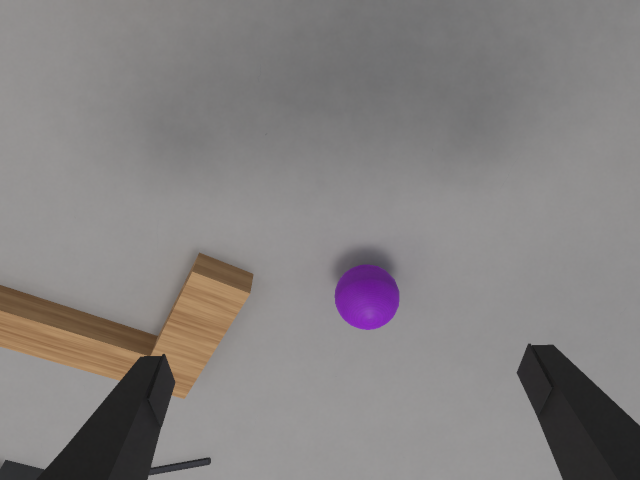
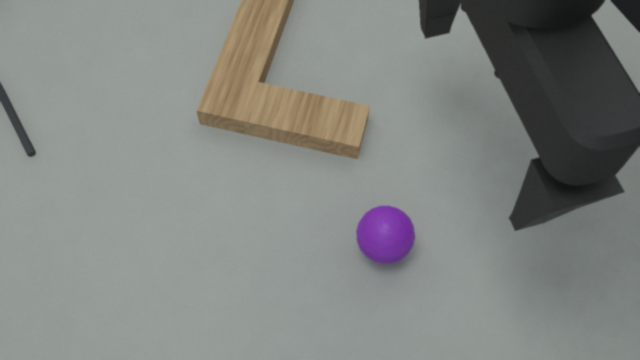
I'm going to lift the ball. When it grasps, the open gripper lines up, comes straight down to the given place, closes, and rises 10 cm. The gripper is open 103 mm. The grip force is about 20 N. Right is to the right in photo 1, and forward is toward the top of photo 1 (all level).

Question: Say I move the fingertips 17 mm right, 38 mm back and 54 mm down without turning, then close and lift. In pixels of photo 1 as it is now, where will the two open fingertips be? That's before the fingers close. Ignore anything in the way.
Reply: (259, 321) and (488, 314)

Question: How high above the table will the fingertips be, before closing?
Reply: 35 mm

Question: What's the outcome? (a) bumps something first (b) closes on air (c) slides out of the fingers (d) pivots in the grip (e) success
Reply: b

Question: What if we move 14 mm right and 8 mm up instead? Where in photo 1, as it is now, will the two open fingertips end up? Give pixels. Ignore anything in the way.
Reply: (214, 391) and (584, 381)

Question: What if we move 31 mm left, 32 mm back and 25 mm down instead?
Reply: (125, 368) and (392, 360)

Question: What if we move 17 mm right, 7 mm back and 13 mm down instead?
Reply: (237, 349) and (550, 340)

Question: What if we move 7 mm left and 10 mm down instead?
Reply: (158, 340) and (487, 331)

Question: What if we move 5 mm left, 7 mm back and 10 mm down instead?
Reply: (167, 356) and (485, 346)

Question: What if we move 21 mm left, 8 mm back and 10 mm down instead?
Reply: (120, 359) and (438, 350)
